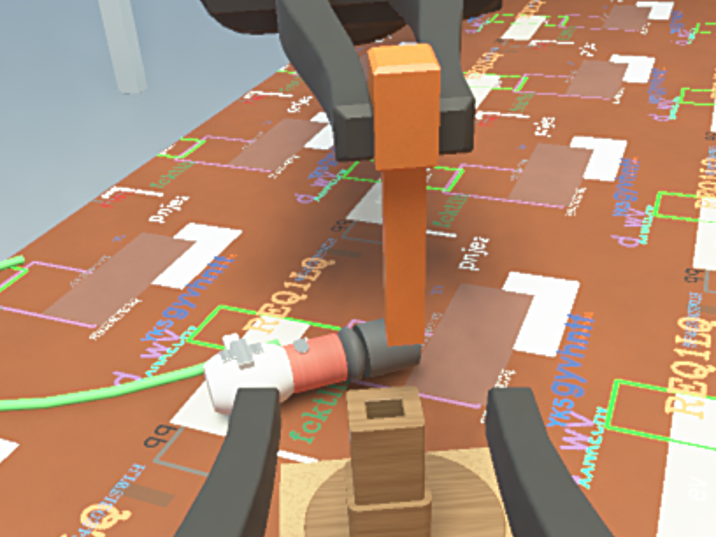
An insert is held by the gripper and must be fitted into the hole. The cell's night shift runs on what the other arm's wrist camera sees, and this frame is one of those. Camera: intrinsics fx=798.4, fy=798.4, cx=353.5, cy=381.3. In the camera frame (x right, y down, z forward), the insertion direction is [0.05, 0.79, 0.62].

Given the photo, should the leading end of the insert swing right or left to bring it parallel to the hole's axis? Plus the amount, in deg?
0 deg

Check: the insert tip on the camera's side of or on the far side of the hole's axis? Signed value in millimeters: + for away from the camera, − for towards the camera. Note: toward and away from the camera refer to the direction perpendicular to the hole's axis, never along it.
5.8

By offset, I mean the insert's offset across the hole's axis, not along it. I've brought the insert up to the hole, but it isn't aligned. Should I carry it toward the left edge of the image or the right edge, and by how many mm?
The left edge, 5.3 mm

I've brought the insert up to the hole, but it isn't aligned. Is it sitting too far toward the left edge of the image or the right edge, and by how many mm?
The right edge, 5.3 mm

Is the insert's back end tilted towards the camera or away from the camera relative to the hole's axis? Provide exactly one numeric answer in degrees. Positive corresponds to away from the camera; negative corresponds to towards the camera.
-3

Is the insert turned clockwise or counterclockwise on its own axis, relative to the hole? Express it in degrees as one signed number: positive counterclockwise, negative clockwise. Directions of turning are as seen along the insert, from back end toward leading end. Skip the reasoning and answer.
0
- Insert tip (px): (404, 336)
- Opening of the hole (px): (384, 408)
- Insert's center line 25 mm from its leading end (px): (403, 250)
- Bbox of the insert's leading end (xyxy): [384, 327, 424, 346]
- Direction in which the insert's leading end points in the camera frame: [0.04, 0.75, 0.66]
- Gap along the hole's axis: 18.2 mm
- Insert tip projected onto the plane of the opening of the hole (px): (404, 393)
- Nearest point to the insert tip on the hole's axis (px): (382, 350)
